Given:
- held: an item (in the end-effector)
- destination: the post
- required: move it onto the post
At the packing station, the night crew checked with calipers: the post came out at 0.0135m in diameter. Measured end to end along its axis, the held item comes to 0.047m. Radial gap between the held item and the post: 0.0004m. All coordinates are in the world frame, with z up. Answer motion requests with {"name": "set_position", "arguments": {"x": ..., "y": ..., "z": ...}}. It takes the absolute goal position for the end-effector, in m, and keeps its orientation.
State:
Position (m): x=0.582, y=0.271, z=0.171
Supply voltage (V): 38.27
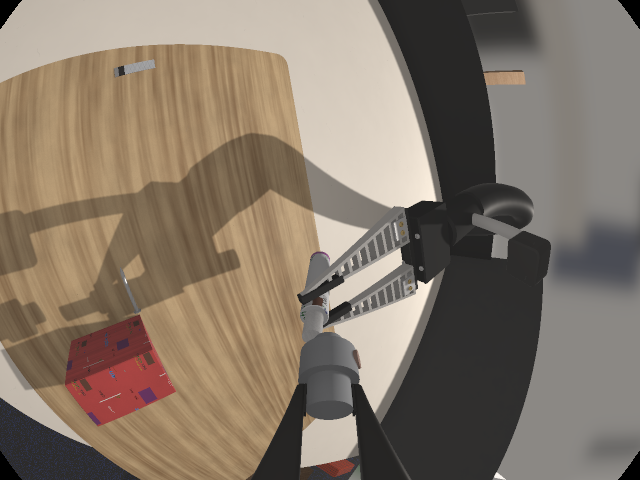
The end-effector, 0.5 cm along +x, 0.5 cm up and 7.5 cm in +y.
{"name": "set_position", "arguments": {"x": 0.587, "y": 0.346, "z": 0.176}}
